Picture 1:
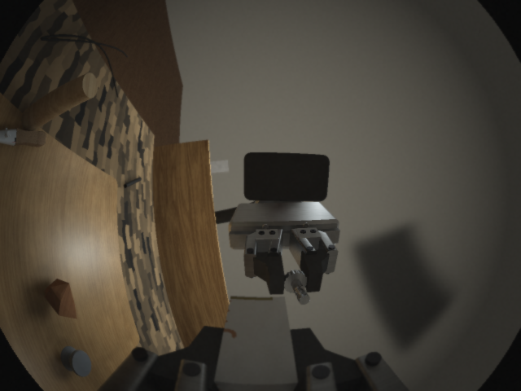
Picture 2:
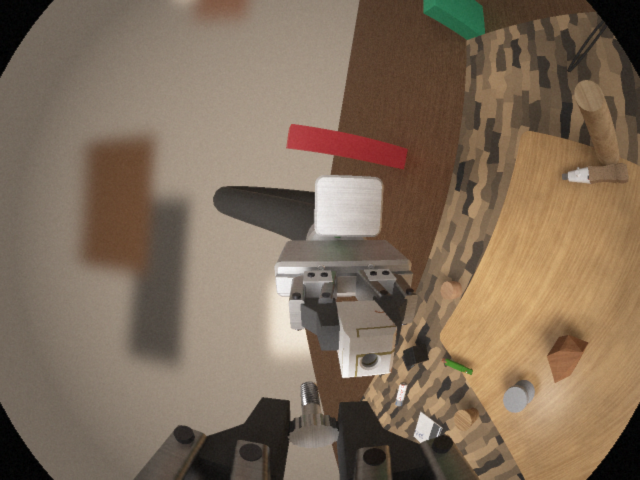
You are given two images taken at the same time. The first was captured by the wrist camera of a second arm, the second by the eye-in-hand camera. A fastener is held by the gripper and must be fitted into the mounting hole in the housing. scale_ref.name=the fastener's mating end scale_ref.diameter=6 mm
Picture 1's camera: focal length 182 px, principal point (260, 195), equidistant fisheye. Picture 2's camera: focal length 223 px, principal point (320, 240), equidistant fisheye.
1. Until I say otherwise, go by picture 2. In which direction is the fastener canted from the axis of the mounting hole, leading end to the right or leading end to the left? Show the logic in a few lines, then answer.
Leading end at (308, 386)
20 mm back along its center line: (313, 434)
If it were straight, that would be at (307, 429)
The difference has a component of 4.7 px to the right
At about 3.66 px/mm, that's 4.7 / 3.66 = 1.3 mm
Its rear end leans asin(1.3 / 20) = 4° that way, so its leading end points to the left
Answer: Left
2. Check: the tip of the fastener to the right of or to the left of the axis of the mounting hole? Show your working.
Leading end at (308, 386), mounting hole at (370, 361)
Gap along the axis ≈ 10.6 mm
Pushed straight in, it lands at (309, 369)
Its miss has a component of 61.6 px to the left
Scale that way ≈ 2.64 px/mm
Offset = 61.6 / 2.64 = 23.3 mm
Answer: Left
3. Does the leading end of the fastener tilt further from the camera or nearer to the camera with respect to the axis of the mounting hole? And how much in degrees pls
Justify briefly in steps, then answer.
Leading end at (308, 386)
20 mm back along its center line: (313, 434)
If it were straight, that would be at (307, 429)
The difference has a component of 6.2 px further from the camera
At about 2.15 px/mm, that's 6.2 / 2.15 = 2.9 mm
Its rear end leans asin(2.9 / 20) = 8° that way, so its leading end points nearer to the camera
Answer: Nearer, 8 degrees
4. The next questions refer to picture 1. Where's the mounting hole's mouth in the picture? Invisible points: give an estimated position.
(257, 314)
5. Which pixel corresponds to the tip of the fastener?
(304, 300)
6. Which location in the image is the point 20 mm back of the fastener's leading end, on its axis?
(294, 281)
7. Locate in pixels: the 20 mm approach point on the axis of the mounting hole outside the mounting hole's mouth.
(257, 286)
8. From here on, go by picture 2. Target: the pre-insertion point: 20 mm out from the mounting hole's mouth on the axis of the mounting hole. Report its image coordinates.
(384, 394)
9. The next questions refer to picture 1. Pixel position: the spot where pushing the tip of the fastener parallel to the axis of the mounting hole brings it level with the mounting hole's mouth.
(309, 315)
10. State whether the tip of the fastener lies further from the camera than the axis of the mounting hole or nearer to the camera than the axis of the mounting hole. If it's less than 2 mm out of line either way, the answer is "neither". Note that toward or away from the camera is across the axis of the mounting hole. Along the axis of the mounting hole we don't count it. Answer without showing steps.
Further
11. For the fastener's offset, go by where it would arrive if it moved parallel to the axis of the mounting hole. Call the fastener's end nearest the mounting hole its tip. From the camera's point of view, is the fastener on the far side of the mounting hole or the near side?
The far side
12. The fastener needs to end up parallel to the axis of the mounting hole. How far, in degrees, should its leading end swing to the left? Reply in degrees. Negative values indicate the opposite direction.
6
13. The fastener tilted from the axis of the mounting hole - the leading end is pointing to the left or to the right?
Right
